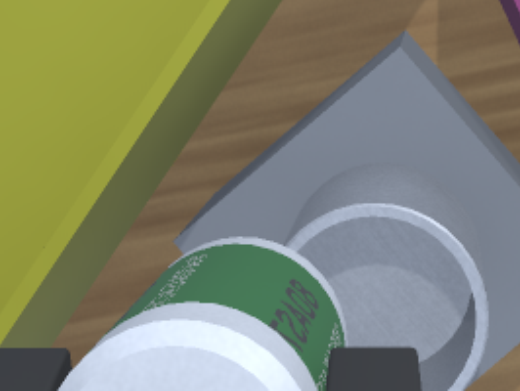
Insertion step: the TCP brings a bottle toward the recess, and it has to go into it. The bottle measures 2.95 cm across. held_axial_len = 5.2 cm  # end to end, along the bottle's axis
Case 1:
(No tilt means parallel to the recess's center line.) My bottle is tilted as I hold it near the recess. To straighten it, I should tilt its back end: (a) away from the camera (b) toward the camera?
a

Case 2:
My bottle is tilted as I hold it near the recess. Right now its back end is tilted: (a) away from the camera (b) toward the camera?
b
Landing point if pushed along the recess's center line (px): [259, 307]
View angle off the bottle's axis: 20°
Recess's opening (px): [374, 318]
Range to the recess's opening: 16.9 cm
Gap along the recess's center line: 13.0 mm
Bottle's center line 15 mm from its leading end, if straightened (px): [221, 386]
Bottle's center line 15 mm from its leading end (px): [222, 380]
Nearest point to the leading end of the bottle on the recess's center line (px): [368, 352]
